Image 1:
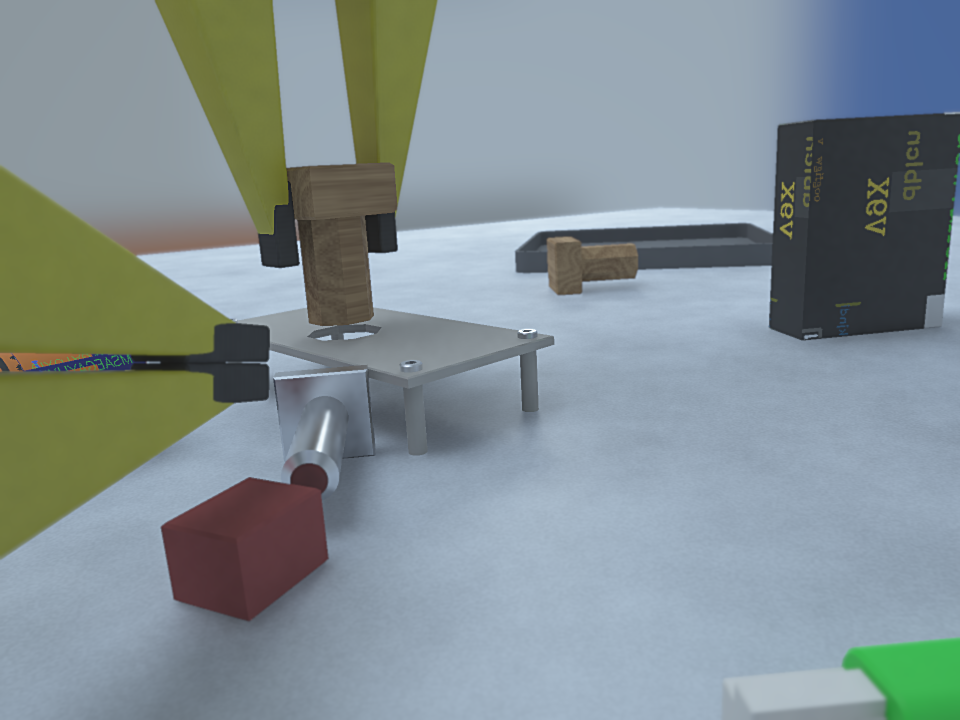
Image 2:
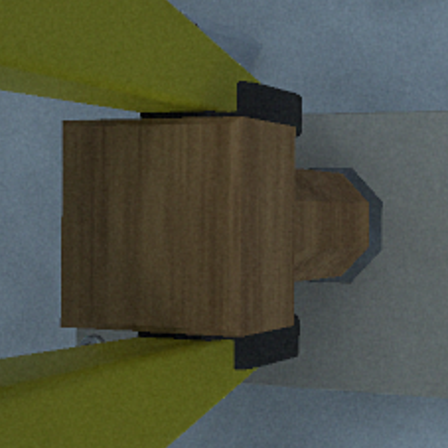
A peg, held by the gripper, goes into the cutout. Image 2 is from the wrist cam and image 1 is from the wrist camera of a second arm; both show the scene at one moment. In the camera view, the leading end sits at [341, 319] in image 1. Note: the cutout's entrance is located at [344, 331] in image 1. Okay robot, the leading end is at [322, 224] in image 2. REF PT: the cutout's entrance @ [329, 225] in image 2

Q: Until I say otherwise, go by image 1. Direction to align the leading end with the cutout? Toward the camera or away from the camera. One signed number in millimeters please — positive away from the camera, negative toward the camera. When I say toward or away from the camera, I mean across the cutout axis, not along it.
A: -0.6
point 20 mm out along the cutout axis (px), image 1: [338, 269]
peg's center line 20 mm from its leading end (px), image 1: [335, 256]
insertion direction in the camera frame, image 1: [0.06, 0.97, 0.25]
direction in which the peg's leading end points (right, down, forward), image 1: [0.05, 0.97, 0.25]
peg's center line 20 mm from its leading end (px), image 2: [261, 224]
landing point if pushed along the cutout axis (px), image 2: [333, 224]
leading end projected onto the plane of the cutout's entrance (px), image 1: [343, 331]
